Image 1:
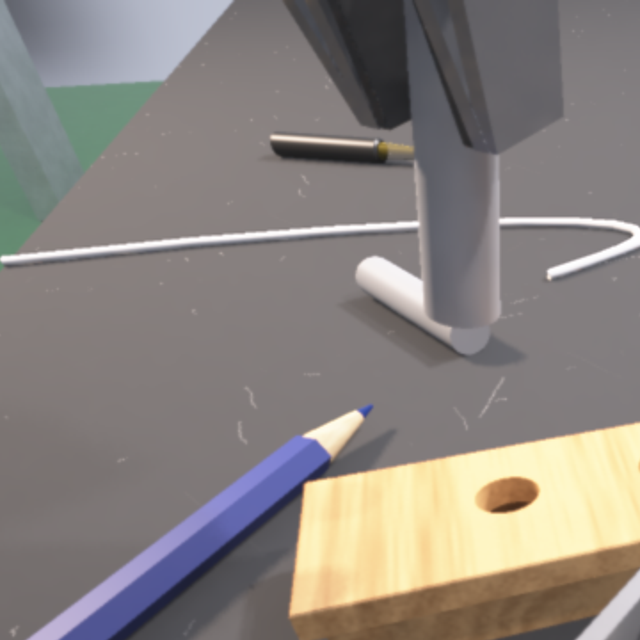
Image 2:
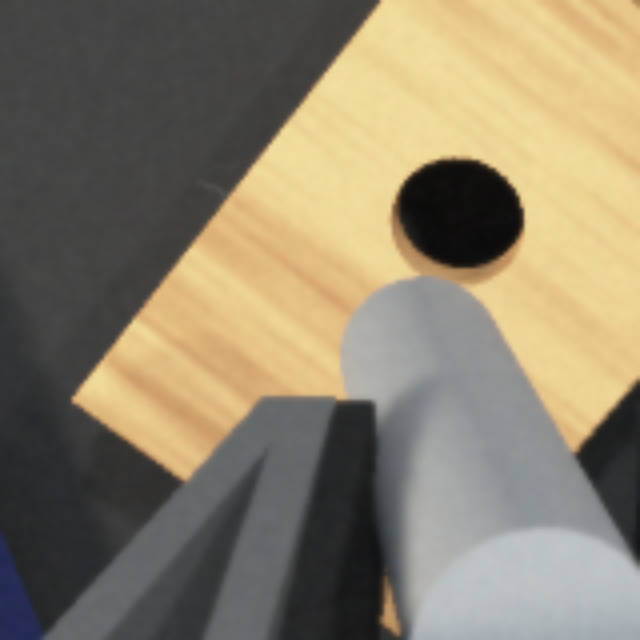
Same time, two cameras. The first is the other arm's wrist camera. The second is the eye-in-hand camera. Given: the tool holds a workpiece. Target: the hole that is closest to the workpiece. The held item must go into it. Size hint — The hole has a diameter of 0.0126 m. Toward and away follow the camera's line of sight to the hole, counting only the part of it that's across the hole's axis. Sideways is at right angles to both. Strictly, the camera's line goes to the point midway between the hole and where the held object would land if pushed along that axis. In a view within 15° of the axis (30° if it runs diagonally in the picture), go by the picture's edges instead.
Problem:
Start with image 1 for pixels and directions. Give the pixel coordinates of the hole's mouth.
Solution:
(507, 494)
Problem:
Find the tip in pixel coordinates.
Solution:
(462, 310)
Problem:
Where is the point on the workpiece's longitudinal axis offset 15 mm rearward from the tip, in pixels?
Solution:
(459, 227)
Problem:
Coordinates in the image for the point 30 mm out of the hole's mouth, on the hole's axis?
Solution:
(474, 359)
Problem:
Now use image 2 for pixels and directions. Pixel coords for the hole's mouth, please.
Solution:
(457, 222)
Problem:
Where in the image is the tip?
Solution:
(421, 356)
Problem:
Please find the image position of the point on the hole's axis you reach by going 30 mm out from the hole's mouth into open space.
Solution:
(431, 319)
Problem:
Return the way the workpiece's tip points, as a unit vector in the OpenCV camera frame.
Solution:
[-0.18, -0.22, 0.96]
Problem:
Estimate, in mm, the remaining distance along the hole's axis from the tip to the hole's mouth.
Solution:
39 mm
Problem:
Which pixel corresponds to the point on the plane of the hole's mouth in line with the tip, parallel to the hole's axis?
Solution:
(457, 222)
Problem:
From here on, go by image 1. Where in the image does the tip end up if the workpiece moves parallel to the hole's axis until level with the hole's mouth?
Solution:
(507, 494)
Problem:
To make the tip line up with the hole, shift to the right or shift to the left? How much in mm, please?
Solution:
0 mm
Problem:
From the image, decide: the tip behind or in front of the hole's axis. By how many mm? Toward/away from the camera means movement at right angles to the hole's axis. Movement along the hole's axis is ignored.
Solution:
0 mm
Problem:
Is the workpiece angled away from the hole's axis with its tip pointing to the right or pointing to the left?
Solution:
Left
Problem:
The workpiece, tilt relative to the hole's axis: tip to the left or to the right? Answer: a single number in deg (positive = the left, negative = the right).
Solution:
10.0
